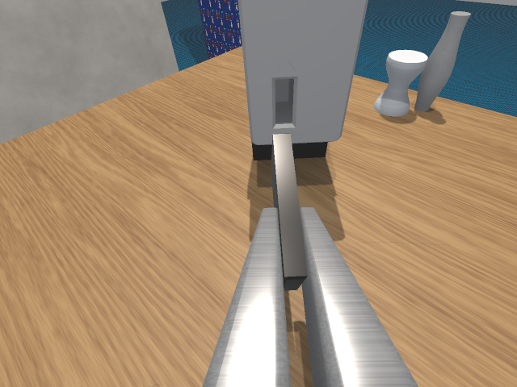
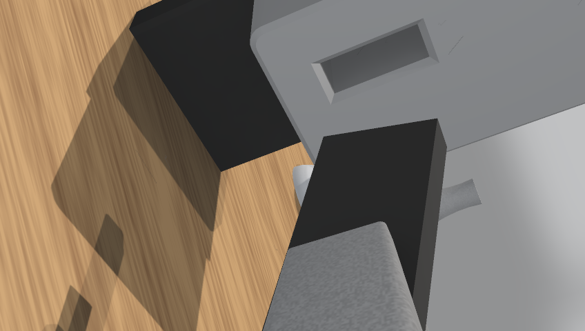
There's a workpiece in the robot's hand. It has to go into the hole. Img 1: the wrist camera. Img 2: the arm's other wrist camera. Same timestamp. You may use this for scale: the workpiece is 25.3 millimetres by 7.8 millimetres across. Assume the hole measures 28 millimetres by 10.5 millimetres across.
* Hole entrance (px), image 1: [284, 104]
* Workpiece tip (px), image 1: [279, 150]
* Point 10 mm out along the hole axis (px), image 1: [285, 113]
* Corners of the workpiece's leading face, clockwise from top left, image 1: [274, 133], [288, 133], [284, 164], [272, 164]
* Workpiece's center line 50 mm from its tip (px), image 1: [289, 252]
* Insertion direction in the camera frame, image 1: [-0.01, -0.73, 0.68]
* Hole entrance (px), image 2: [375, 63]
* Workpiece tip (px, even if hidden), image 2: [384, 139]
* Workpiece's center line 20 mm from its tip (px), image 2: [369, 205]
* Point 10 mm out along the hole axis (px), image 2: [379, 81]
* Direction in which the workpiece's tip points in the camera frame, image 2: [0.23, -0.67, 0.70]
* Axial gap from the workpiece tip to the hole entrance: 43.4 mm
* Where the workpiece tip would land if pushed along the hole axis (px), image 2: [365, 47]
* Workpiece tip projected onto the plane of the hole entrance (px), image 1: [275, 106]

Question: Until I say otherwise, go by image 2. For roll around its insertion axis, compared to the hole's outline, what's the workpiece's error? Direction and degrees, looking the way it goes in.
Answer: Clockwise 2.4°

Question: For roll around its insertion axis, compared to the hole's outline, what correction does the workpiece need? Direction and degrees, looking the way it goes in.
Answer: Counterclockwise 2.4°

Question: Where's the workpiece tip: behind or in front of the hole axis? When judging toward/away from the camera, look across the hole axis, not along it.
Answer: In front

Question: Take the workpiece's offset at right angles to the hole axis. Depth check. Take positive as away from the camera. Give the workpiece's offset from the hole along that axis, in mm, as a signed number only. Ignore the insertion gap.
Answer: -5.1

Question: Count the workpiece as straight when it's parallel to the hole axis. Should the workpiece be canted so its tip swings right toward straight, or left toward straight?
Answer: Left

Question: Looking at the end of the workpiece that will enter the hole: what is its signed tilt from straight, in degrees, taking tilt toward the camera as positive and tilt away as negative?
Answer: 3.9°

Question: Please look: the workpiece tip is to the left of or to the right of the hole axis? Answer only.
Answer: Left

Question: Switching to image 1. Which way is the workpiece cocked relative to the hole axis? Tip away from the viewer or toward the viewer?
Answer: Toward

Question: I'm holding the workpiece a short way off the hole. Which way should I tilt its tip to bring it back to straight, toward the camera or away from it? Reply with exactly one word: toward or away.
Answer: away

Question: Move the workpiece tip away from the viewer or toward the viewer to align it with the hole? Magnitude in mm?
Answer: Toward, 0.1 mm
